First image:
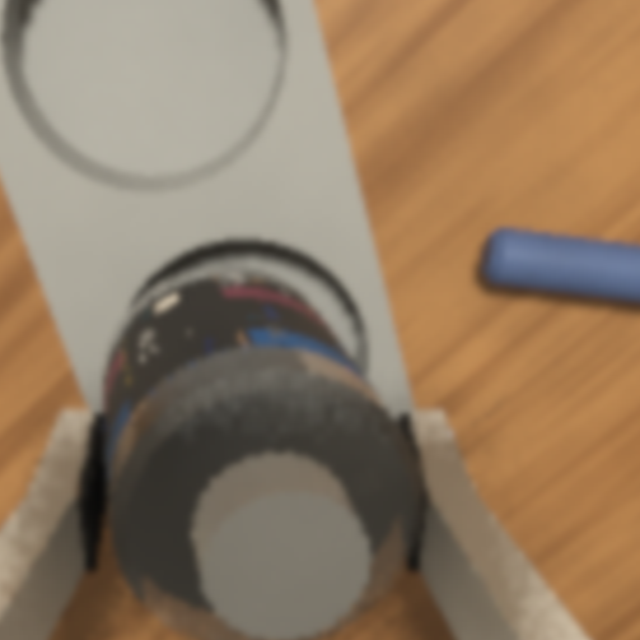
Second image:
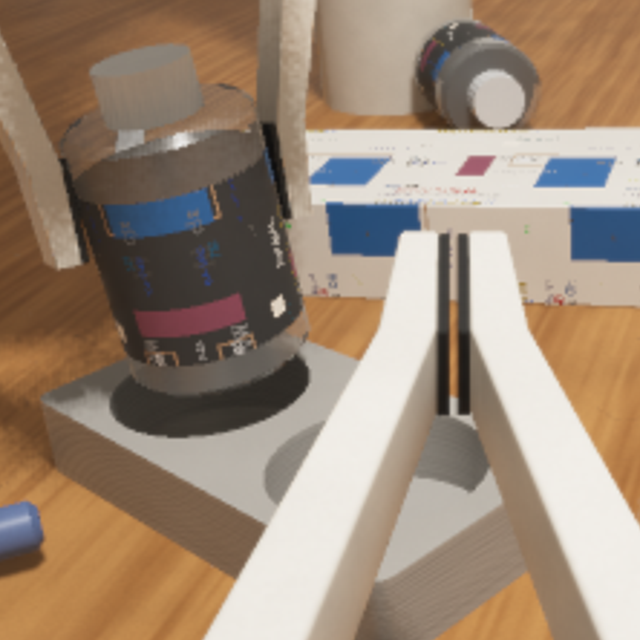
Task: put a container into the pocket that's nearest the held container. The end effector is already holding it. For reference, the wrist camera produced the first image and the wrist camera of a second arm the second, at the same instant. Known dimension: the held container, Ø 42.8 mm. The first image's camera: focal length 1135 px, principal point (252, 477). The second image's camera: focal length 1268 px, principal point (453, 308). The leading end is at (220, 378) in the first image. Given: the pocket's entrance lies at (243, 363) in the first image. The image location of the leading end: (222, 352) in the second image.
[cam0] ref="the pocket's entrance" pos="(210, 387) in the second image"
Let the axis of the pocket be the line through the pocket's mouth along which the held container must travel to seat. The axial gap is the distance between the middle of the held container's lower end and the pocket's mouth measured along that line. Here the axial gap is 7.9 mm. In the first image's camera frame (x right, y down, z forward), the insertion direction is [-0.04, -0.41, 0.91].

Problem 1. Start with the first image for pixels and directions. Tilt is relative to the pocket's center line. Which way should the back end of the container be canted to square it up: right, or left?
It should be canted left.

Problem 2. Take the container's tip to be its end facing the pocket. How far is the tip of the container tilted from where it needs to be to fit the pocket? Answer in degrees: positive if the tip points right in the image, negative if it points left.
-6°
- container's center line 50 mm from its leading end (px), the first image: (261, 494)
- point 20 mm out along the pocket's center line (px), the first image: (246, 401)
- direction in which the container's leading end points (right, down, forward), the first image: [-0.14, -0.41, 0.90]
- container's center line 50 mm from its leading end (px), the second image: (166, 155)
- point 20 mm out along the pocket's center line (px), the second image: (197, 310)
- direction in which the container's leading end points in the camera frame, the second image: [0.16, 0.88, 0.45]
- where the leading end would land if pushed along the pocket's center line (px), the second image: (227, 382)
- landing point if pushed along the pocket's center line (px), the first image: (220, 364)
